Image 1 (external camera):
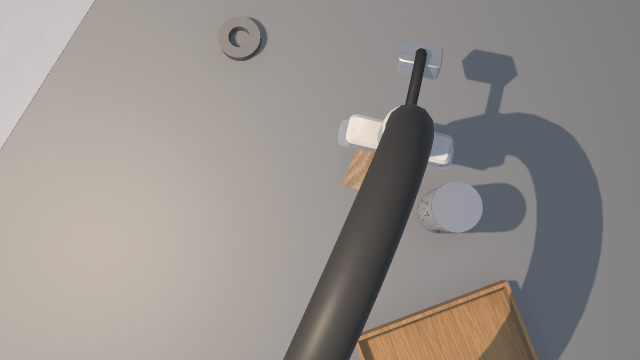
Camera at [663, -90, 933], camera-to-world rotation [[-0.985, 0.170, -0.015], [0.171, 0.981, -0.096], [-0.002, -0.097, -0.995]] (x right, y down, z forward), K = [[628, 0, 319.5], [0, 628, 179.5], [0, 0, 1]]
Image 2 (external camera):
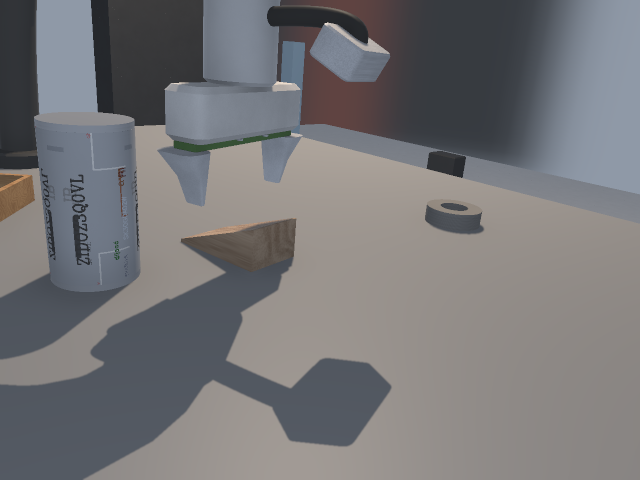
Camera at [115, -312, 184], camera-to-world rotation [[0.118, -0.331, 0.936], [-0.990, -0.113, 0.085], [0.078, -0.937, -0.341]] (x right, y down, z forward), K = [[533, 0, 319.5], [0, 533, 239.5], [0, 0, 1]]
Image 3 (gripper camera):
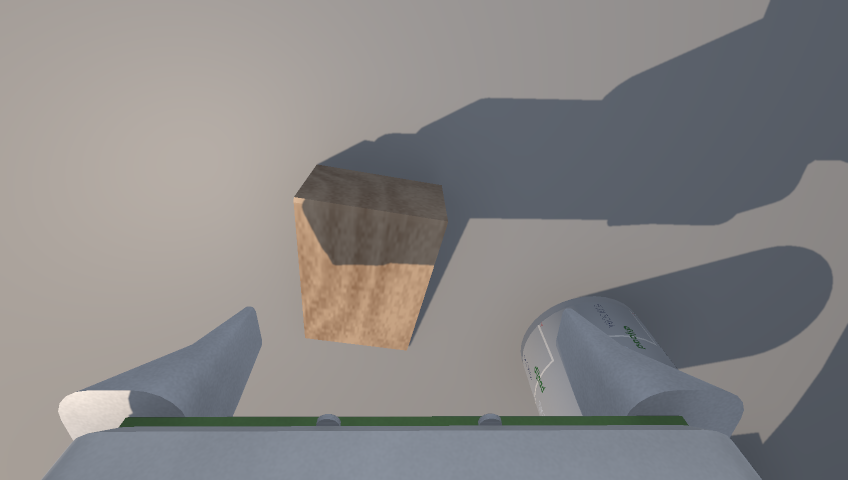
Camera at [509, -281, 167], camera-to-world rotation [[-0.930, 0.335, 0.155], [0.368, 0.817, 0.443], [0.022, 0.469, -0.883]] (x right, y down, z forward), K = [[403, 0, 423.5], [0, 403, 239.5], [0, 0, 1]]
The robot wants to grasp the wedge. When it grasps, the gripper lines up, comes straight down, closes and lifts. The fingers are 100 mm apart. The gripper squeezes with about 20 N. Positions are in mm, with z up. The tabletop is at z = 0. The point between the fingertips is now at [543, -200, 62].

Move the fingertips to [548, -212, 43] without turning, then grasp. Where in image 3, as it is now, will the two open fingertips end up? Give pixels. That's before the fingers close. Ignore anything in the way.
[246, 271] and [522, 274]

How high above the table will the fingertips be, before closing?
43 mm

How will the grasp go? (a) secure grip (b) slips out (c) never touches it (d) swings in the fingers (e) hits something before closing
c

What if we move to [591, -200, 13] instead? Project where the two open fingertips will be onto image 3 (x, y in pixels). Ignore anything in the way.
[205, 286] and [424, 287]

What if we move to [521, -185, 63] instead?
[341, 339] and [635, 340]
